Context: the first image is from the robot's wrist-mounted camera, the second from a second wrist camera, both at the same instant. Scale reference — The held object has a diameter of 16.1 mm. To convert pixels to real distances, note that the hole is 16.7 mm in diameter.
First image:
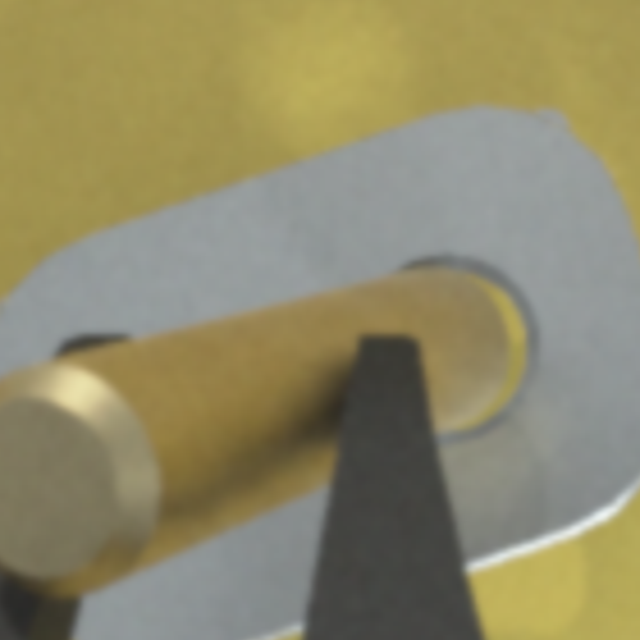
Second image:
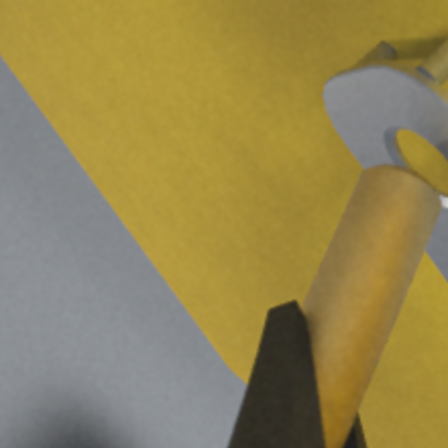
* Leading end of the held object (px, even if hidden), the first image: [442, 344]
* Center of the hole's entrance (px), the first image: [444, 348]
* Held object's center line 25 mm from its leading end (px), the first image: [327, 385]
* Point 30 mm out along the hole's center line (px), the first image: [380, 296]
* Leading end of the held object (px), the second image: [404, 182]
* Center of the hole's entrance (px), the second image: [423, 167]
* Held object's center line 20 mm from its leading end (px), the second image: [364, 277]
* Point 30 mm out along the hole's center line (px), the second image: [311, 275]
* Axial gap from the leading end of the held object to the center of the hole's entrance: 5 mm
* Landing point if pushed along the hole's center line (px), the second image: [423, 165]
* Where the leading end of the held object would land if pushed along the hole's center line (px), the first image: [451, 352]
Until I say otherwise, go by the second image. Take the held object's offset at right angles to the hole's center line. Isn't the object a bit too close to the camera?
Yes
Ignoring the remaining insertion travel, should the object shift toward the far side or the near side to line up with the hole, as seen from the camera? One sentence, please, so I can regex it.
It should shift toward the far side.
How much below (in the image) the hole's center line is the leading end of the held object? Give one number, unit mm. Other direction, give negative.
0
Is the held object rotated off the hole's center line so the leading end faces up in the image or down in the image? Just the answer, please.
Up
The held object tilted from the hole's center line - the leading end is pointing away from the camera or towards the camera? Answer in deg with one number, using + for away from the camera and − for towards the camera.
5
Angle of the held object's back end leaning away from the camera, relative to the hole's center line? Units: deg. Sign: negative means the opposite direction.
-5
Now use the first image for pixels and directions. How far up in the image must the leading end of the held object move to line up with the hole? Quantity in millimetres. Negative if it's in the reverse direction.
0
